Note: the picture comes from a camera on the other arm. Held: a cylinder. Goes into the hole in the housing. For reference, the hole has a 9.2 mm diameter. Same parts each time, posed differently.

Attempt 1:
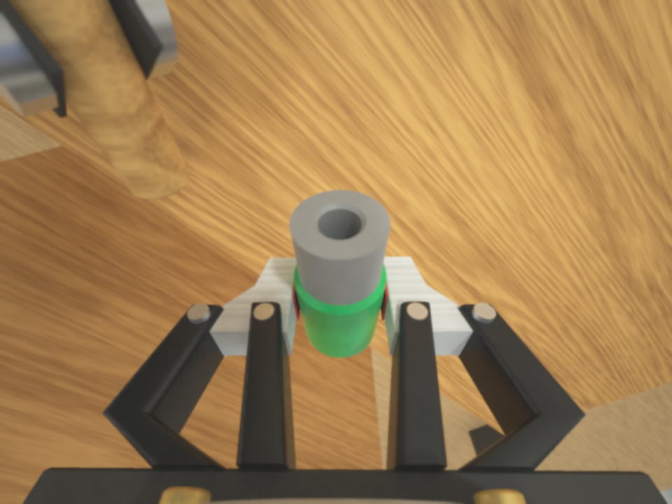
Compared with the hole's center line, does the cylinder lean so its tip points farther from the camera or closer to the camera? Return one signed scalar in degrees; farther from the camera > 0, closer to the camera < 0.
0
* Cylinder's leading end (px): [162, 183]
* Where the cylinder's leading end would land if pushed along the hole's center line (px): [197, 241]

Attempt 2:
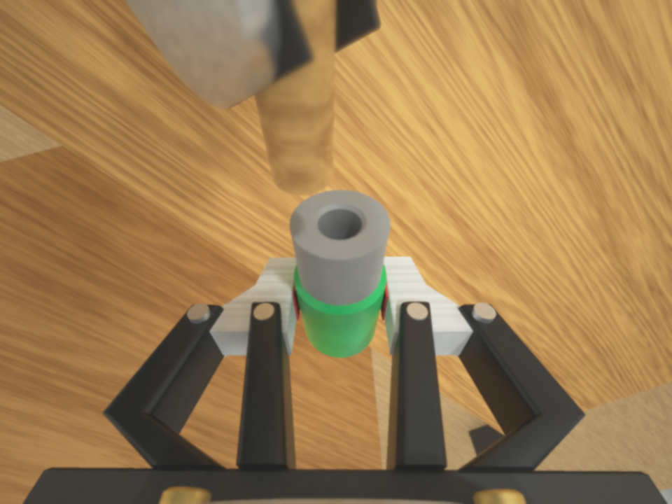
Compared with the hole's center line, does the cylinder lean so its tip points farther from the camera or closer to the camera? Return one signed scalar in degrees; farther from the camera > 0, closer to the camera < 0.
+6
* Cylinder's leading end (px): [303, 177]
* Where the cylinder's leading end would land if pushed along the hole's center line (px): [311, 247]
